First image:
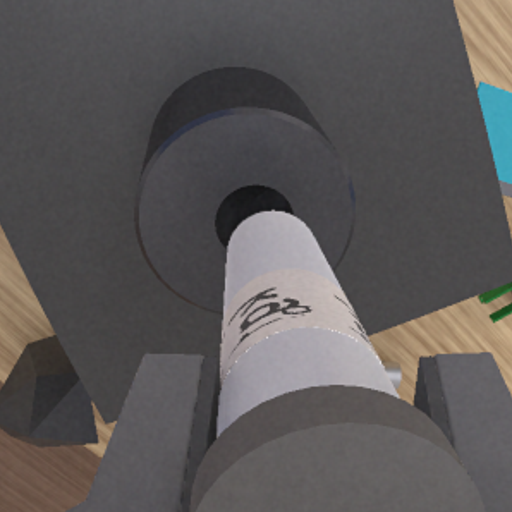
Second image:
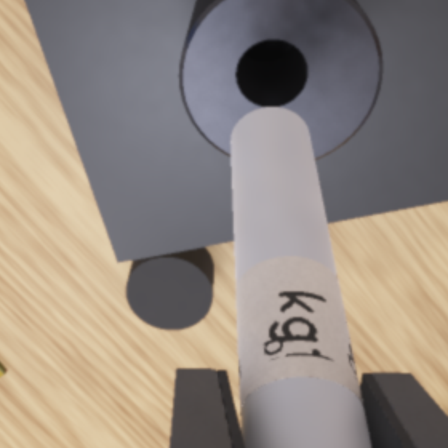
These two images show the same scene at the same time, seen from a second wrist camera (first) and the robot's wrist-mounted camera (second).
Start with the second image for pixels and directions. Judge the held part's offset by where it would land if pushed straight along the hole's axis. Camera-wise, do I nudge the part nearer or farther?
nearer

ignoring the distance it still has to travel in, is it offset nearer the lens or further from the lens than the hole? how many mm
further from the lens, 5.2 mm

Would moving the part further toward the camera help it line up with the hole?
Yes

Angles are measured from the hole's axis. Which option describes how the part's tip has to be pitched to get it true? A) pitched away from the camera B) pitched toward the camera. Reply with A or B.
A

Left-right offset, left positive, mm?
2.3 mm

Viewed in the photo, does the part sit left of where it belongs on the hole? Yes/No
Yes
